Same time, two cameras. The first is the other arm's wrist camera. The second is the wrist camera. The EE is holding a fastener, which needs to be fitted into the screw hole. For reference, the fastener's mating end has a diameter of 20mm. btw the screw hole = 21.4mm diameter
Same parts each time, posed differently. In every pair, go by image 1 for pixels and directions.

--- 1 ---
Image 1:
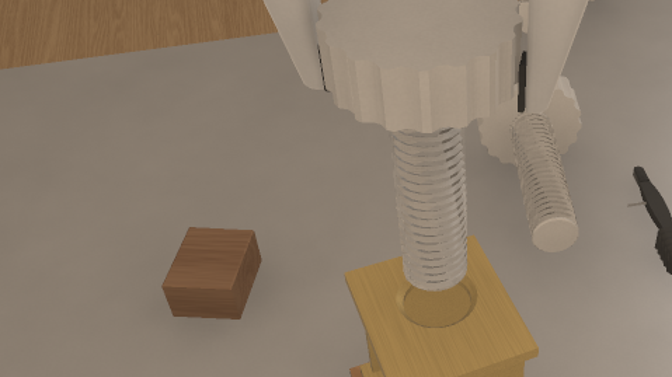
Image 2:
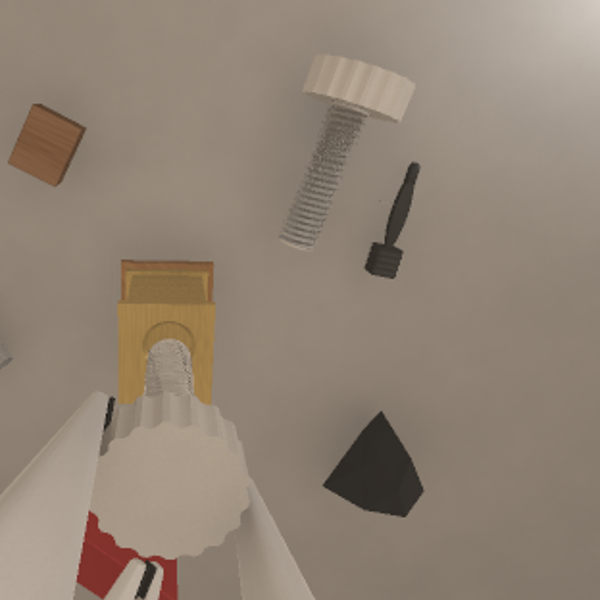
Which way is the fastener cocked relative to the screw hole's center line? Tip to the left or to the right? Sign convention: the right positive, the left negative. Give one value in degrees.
0
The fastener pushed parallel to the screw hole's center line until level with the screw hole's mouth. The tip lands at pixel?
(437, 295)

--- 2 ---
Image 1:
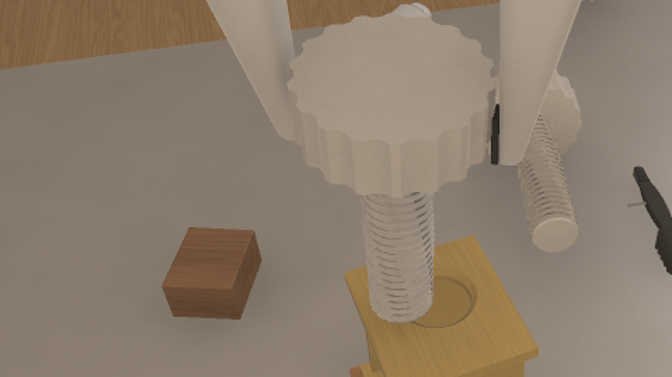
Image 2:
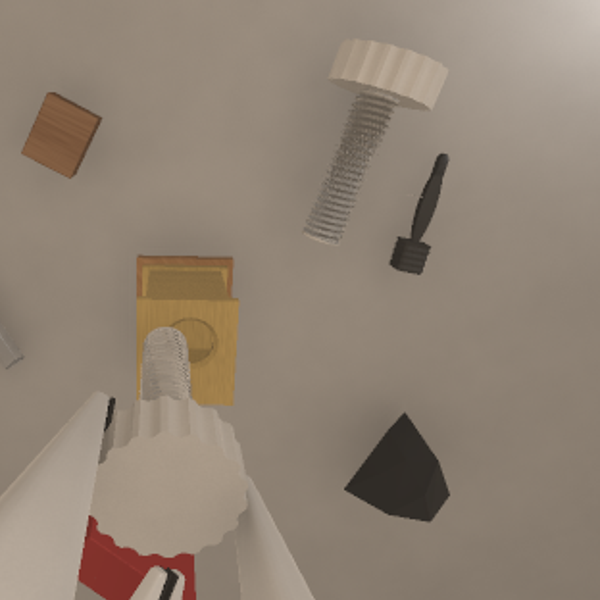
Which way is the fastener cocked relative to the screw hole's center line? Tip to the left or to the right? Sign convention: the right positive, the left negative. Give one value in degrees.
-2
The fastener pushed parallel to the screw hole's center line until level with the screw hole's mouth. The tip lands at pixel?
(402, 305)
